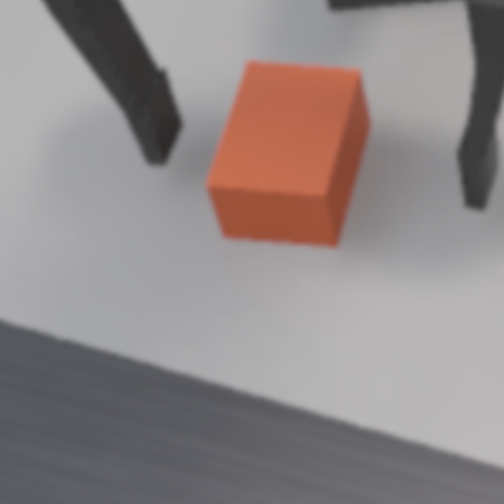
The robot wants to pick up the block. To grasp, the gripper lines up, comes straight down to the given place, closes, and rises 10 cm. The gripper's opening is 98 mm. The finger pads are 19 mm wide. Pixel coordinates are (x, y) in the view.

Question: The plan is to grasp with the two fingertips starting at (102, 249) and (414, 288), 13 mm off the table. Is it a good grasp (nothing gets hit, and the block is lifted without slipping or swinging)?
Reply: No
